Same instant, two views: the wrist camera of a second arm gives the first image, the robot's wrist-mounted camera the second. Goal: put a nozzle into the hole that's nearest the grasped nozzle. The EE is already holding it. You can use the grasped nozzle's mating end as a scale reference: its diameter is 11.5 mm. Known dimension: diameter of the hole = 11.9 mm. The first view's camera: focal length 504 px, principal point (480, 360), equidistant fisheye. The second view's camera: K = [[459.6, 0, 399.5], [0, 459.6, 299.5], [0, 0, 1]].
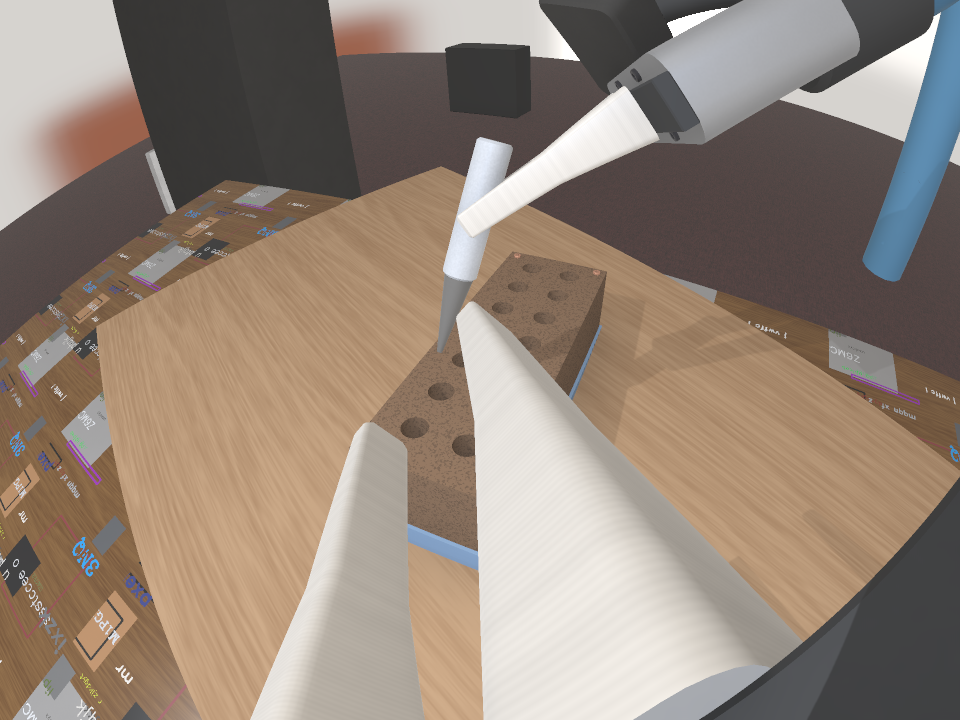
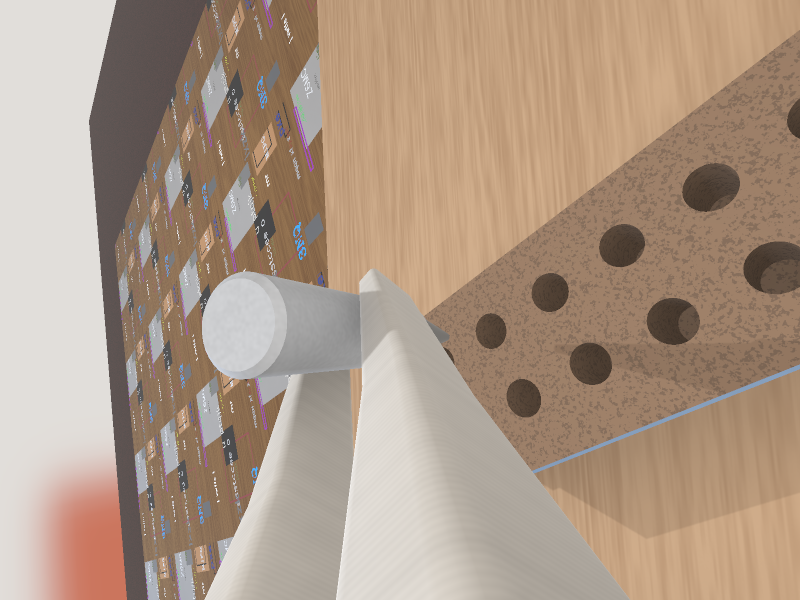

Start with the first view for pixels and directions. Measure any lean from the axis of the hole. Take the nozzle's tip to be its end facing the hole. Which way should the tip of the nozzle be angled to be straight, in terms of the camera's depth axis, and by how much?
Away from the camera, 12°
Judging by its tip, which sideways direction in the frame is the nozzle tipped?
Left
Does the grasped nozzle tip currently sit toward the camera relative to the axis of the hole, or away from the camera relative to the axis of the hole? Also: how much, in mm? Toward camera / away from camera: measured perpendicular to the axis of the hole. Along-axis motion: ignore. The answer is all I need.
Toward, 1.8 mm
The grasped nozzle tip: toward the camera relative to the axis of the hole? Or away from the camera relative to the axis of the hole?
Toward
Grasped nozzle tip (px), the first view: (439, 351)
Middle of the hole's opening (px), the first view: (441, 391)
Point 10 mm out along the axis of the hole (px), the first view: (439, 374)
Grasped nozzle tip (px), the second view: (445, 336)
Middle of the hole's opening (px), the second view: (490, 331)
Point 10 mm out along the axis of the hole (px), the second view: (473, 330)
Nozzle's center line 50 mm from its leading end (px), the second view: (370, 332)
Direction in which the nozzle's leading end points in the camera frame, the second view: [0.39, 0.09, 0.92]
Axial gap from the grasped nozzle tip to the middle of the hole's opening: 24.0 mm
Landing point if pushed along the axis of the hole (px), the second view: (490, 337)
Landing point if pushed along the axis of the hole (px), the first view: (443, 393)
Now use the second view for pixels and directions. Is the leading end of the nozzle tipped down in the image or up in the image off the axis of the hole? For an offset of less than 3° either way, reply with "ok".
ok
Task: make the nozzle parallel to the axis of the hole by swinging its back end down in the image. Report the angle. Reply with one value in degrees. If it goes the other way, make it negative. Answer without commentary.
1
